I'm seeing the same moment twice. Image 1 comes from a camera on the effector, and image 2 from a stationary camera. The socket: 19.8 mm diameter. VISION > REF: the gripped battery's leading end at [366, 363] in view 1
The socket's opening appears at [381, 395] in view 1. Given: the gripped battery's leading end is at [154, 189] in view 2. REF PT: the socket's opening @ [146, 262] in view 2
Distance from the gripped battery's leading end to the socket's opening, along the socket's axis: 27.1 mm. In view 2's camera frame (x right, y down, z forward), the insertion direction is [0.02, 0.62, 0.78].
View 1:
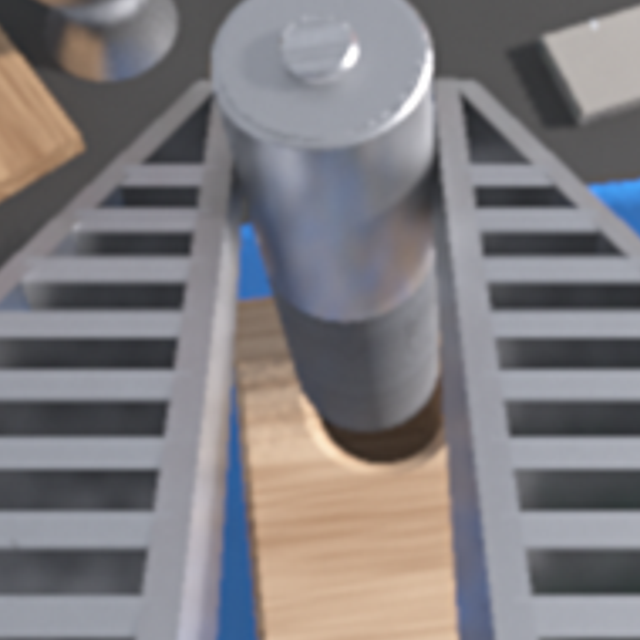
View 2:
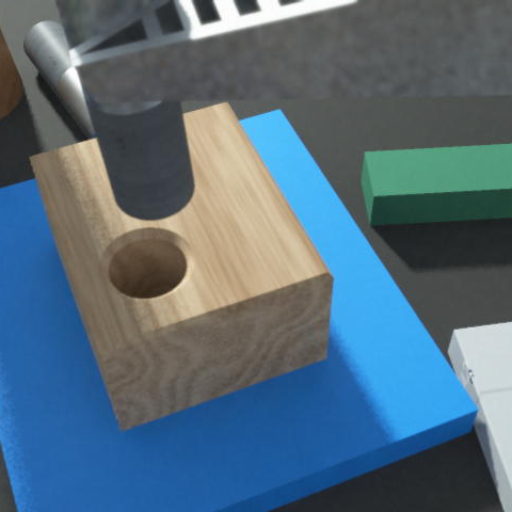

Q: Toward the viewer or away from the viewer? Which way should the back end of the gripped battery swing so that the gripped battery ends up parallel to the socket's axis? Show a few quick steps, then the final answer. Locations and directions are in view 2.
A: If it were straight, the gripped battery would be seen about 46° from end-on
It's seen about 41° from end-on
Its back end leans 46 - 41 = 5° toward the viewer, so its leading end points away from the viewer
Answer: Away
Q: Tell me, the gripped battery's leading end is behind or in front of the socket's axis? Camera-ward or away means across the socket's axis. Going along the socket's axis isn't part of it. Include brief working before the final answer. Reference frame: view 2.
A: View 2: leading end at [154, 189], socket at [146, 262]
View 1: leading end at [366, 363], socket at [381, 395]
Let g be the gap along the axis, d the offset away from view 2's camera, and s the offset to the right in view 2
s ≈ 4.5 mm
In view 2 it looks 15.8 mm out along the axis: 0.65 g + 0.76 d - 0.01 s = 15.8
In view 1 it looks -2.3 mm across the axis (right is positive): 1.0 d + 0.05 s = -2.3
Solving: g = 27.3 mm, d = -2.5 mm
Answer: In front
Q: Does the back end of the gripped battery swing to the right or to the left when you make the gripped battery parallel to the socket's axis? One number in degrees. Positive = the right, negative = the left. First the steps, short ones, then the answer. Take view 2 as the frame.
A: Leading end at [154, 189]
30 mm back along its center line: [131, 90]
If it were straight, that would be at [138, 80]
The difference has a component of 8.7 px to the left
At about 5.15 px/mm, that's 8.7 / 5.15 = 1.7 mm
Its back end leans asin(1.7 / 30) = 3° that way, so its leading end points to the right
Answer: 3
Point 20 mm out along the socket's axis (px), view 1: [386, 350]
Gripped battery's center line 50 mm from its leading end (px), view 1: [334, 152]
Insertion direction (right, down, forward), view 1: [0.00, 0.47, 0.88]
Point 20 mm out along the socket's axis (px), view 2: [137, 206]
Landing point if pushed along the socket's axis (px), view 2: [166, 267]
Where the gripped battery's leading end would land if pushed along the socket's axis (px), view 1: [362, 424]
